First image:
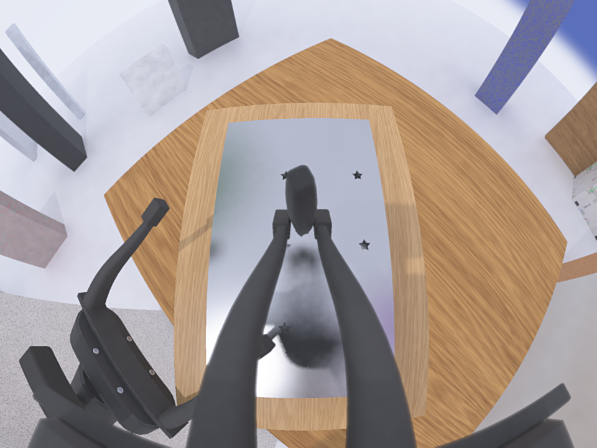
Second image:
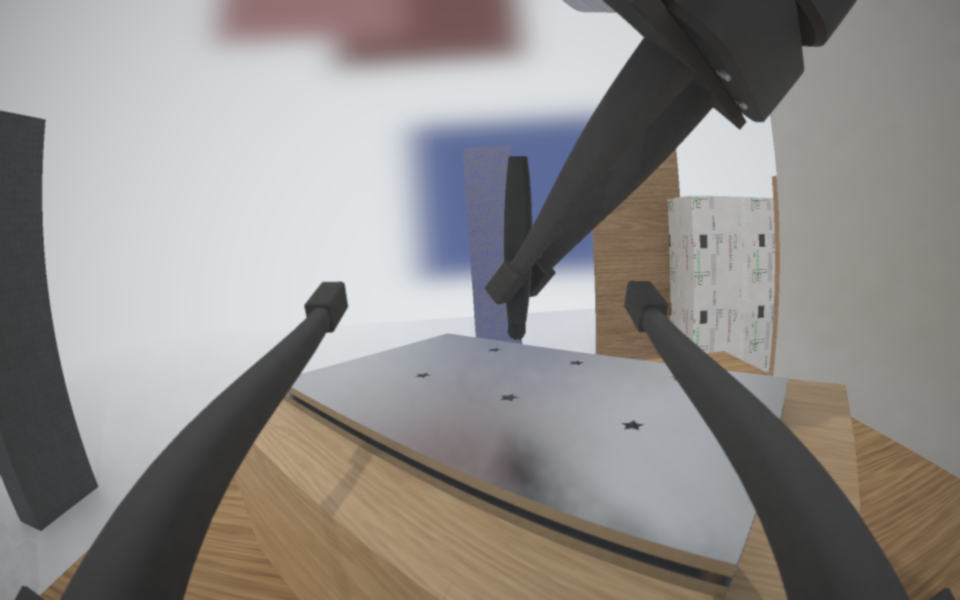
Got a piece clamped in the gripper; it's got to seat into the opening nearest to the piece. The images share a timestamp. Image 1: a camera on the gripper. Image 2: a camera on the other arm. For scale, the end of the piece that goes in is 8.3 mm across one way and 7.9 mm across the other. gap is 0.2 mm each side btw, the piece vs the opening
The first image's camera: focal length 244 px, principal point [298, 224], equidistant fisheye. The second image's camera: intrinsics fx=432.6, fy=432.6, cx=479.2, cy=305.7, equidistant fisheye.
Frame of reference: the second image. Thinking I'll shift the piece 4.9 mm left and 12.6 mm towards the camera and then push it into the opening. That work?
No. Swing the piece's upper end 4° left and 3° away from the camera, pivoting on its tip. Roll it 26° clockwise, as seen from its upper end. Then make that move, and slide it straight in.
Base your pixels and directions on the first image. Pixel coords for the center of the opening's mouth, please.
[284, 246]
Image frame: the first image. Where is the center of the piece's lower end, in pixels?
[302, 231]
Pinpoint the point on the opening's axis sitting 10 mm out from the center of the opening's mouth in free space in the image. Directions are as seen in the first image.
[283, 243]
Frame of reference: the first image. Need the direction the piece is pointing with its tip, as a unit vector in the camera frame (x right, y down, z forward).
[0.02, 0.24, 0.97]
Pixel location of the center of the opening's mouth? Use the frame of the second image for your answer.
[508, 397]
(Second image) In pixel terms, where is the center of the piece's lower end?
[517, 338]
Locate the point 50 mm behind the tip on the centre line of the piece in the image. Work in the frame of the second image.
[518, 226]
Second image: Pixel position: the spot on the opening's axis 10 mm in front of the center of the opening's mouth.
[507, 376]
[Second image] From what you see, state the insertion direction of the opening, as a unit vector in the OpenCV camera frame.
[0.07, 0.99, 0.16]
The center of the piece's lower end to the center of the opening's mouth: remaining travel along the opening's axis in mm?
23.3 mm
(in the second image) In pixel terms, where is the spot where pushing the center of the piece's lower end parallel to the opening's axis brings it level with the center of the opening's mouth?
[519, 387]
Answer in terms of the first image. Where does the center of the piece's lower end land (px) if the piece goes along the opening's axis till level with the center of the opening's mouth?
[302, 240]
